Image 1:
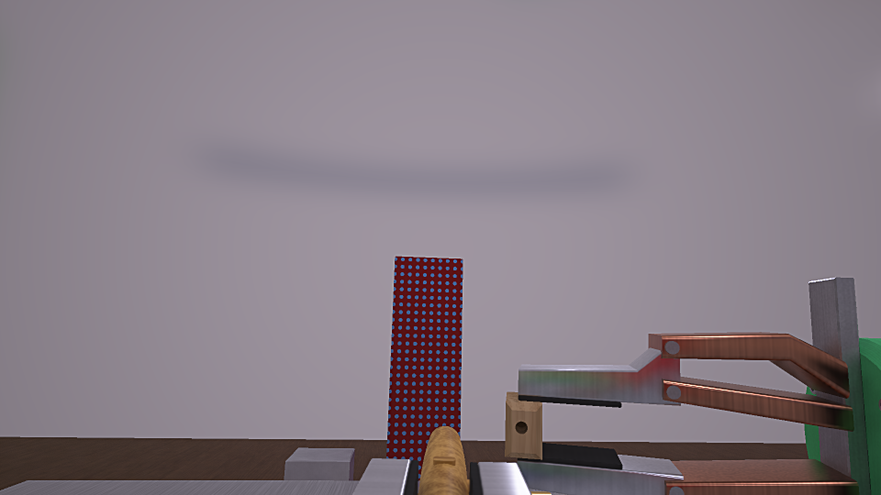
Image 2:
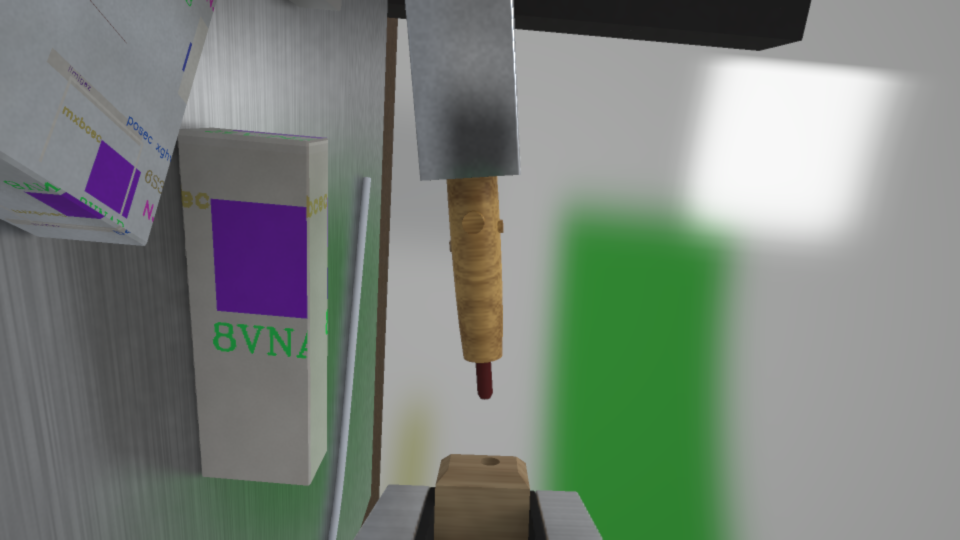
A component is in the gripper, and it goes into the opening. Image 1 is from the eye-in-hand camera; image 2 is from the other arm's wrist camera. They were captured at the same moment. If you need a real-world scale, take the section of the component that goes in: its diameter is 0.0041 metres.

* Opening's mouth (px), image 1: (521, 427)
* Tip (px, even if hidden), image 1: (445, 430)
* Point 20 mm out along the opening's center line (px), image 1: (522, 441)
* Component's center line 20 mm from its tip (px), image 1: (444, 451)
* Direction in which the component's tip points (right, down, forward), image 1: [0.02, 0.05, 1.00]
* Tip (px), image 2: (485, 397)
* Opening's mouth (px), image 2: (489, 461)
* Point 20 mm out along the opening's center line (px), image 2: (492, 368)
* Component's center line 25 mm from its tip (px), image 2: (479, 304)
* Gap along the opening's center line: 6.3 mm
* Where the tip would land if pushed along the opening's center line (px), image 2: (484, 421)
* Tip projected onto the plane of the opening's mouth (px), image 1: (447, 426)
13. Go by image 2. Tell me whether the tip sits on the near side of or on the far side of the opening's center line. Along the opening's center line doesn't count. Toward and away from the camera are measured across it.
Far side
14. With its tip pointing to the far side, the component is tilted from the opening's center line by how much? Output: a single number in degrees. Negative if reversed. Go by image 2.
+8
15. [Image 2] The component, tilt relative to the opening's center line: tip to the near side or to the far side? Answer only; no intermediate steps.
Far side
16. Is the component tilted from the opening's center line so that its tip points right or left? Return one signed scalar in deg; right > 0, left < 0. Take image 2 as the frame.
+5
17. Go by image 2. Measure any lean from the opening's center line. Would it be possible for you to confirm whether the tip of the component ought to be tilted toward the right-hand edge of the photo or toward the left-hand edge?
It ought to be tilted toward the left-hand edge.
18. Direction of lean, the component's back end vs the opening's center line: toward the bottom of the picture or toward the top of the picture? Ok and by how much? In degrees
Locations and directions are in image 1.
Down, 5°
